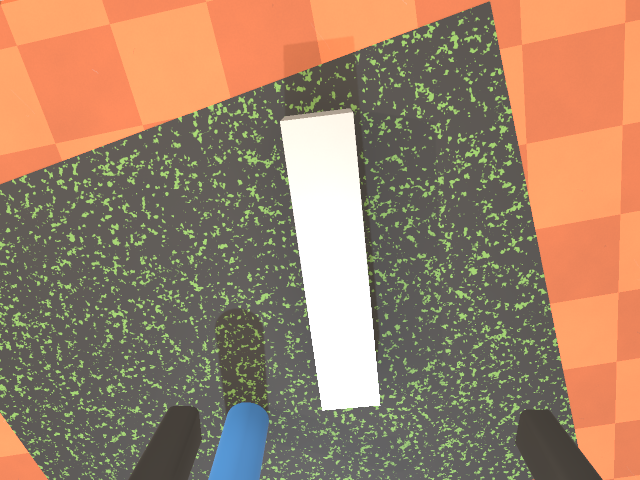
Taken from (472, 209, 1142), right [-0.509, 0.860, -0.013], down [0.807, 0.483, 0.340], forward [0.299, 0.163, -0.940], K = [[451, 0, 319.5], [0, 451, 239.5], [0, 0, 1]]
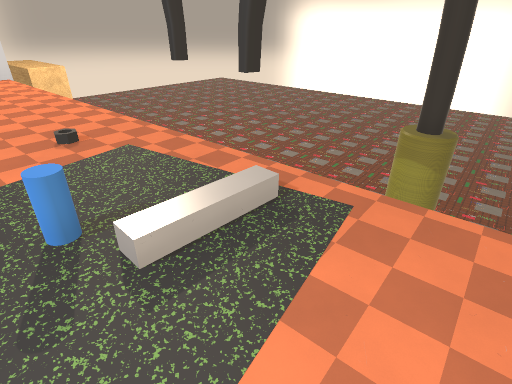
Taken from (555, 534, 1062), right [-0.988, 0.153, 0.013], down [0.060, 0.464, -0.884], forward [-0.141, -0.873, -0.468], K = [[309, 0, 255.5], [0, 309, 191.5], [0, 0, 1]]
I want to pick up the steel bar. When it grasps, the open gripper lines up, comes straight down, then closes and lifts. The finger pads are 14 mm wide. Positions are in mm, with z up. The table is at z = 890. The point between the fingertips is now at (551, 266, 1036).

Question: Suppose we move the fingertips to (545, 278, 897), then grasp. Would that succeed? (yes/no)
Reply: yes
